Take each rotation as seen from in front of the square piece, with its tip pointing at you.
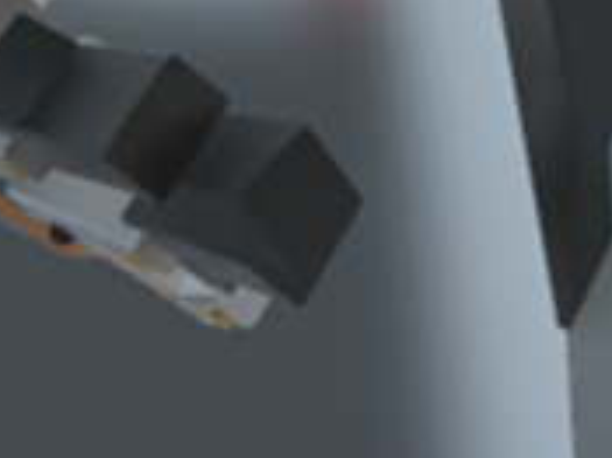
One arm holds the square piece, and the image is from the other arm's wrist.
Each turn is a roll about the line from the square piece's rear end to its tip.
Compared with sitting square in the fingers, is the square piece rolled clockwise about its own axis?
yes
